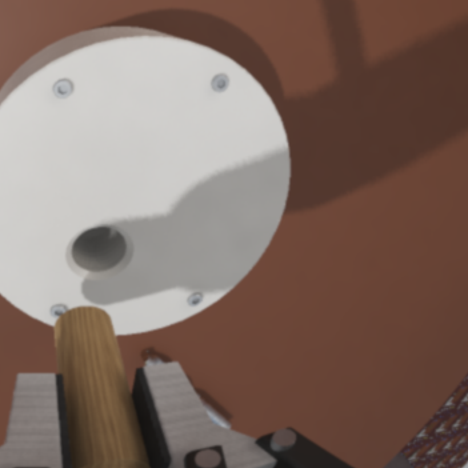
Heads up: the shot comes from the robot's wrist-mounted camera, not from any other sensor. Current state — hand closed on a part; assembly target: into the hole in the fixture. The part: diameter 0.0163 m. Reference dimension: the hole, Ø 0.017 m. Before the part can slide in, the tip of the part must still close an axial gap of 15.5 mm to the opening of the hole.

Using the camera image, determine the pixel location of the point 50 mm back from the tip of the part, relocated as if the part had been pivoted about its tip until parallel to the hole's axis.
(101, 461)
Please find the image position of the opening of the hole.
(99, 253)
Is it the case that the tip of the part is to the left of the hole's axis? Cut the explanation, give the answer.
Yes
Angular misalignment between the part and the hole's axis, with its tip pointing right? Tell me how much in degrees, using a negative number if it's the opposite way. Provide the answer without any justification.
-1.2
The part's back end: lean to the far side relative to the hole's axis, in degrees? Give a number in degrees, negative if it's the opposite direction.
0.3
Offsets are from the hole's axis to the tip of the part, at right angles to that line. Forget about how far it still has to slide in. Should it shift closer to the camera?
Yes
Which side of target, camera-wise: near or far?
Far.
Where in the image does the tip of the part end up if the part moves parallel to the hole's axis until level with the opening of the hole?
(78, 292)
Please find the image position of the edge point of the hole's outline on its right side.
(127, 247)
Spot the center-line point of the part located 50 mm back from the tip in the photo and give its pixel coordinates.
(106, 460)
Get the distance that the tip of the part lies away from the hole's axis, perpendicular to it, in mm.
16.2 mm
